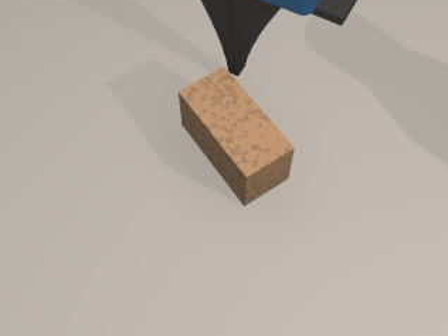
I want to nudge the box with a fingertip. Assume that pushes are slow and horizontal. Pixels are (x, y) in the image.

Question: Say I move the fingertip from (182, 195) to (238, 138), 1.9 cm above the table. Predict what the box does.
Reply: It slides, and turns counterclockwise by about 25° (seen from above).
